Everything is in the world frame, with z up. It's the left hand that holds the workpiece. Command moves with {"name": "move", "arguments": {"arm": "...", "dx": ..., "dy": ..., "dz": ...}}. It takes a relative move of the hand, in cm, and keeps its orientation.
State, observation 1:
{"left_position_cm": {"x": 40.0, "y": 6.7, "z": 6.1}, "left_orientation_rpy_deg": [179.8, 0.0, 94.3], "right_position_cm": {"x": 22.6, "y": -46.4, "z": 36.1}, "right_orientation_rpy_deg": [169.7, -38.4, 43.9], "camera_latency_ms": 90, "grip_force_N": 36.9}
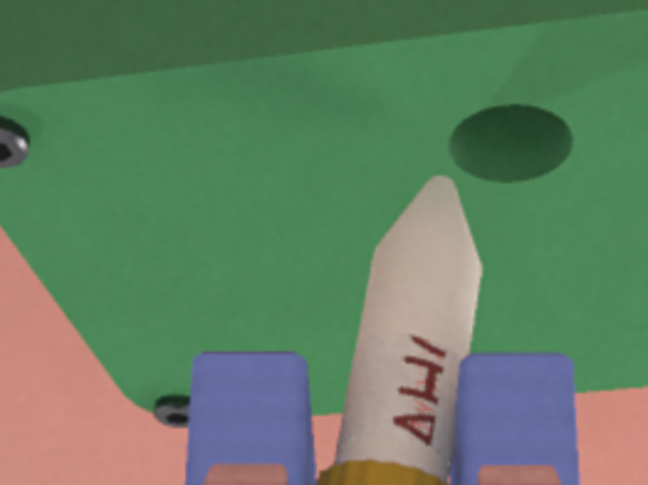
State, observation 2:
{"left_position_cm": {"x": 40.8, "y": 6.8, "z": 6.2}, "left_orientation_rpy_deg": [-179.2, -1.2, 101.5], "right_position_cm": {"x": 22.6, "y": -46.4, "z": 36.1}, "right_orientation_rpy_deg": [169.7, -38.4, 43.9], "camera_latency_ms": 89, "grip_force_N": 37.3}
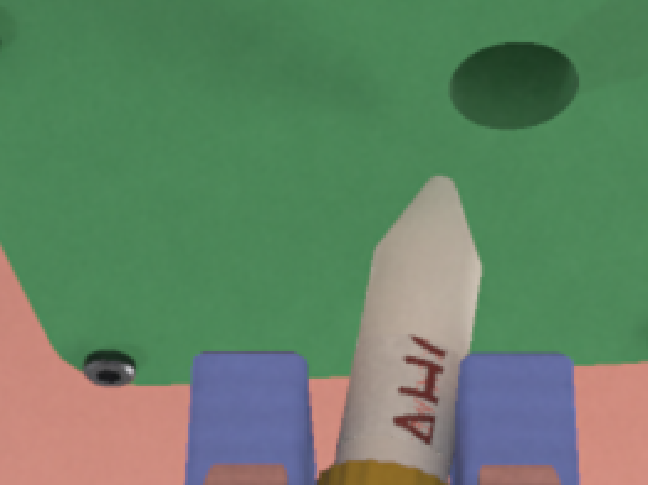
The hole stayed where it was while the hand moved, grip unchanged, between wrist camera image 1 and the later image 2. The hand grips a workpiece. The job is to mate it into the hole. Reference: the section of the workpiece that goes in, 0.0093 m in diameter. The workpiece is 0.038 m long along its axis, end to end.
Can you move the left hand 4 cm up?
{"name": "move", "arguments": {"arm": "left", "dx": 0.0, "dy": 0.0, "dz": 4.0}}
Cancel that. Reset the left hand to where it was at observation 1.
{"name": "move", "arguments": {"arm": "left", "dx": -0.8, "dy": -0.1, "dz": -0.1}}
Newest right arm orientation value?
[169.7, -38.4, 43.9]
